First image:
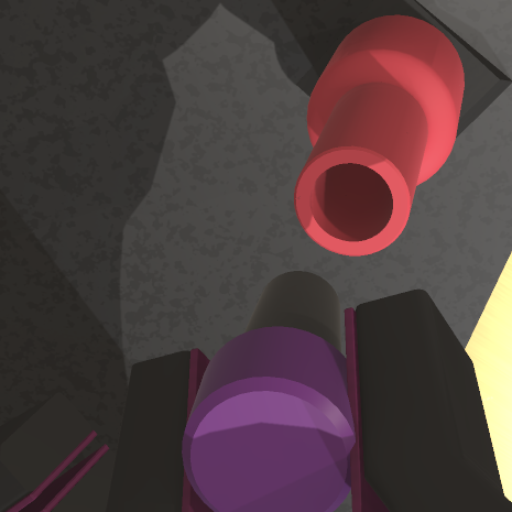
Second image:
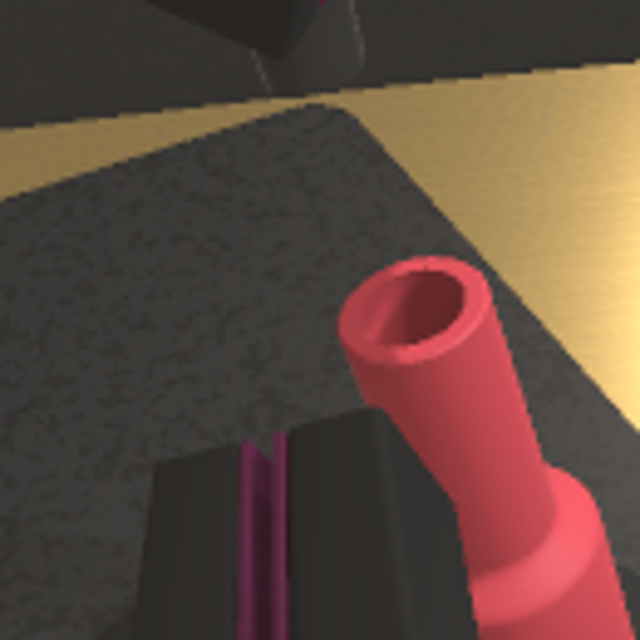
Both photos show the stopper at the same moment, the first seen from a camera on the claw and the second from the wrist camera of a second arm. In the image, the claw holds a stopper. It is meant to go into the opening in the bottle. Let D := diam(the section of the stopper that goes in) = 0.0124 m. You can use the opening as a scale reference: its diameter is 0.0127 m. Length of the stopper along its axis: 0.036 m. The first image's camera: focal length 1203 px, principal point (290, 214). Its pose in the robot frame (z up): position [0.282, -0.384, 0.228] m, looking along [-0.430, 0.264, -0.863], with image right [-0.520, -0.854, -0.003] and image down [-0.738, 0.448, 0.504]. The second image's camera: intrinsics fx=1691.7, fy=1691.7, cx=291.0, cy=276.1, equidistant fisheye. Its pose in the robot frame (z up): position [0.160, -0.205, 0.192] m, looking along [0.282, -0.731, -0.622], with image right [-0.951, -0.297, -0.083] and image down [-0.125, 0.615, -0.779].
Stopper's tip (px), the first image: (299, 308)
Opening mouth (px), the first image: (351, 202)
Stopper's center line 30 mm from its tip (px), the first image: (275, 428)
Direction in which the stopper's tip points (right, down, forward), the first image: [0.09, -0.33, 0.94]
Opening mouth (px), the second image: (411, 307)
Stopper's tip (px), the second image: (315, 71)
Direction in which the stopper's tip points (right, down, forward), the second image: [0.27, 0.80, 0.53]
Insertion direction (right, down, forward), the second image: [0.31, 0.74, 0.60]
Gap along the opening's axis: 34 mm
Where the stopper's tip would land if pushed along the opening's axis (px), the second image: (407, 321)
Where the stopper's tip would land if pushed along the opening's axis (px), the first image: (338, 210)
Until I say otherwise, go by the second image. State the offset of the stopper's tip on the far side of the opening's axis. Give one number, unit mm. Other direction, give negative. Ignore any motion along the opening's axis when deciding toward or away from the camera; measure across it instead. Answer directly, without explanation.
-2
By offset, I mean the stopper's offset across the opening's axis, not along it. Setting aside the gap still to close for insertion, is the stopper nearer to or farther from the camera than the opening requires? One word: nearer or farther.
nearer
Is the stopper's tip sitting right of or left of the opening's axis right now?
Left
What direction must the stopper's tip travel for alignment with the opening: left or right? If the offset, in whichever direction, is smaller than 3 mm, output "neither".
neither
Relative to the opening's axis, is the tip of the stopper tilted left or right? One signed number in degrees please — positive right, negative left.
-3
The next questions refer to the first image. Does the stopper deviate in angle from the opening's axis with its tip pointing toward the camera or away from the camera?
Away
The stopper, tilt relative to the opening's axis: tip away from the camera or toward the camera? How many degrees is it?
Away, 4°
